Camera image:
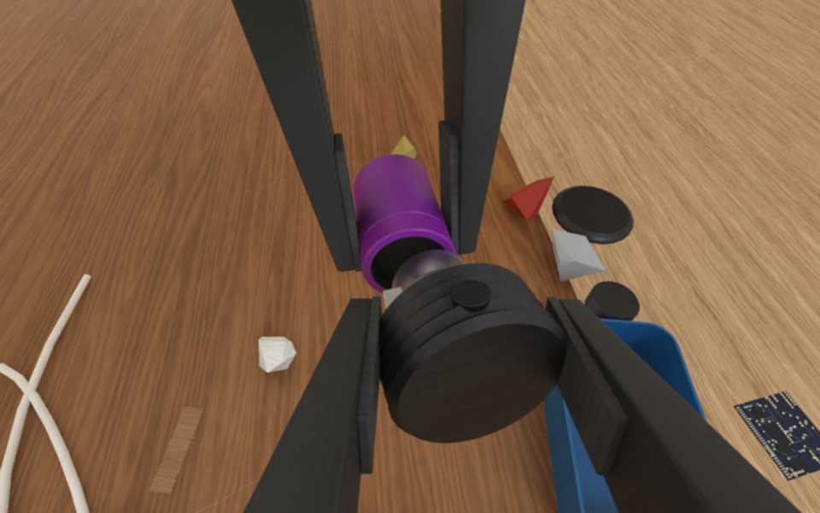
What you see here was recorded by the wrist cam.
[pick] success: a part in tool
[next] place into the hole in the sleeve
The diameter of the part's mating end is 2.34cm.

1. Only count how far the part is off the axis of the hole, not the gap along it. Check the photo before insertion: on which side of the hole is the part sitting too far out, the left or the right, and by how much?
The right, 4.5 mm
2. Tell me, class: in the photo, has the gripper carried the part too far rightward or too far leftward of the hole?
It has carried it too far rightward.
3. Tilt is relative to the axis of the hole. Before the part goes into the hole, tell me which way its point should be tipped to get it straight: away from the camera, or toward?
Toward
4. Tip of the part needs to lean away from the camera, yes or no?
No
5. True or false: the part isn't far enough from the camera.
False
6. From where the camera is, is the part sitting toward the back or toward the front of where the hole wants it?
back
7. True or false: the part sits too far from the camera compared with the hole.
True
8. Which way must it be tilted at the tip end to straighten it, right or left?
right
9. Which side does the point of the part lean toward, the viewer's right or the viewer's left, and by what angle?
The viewer's left, 8°
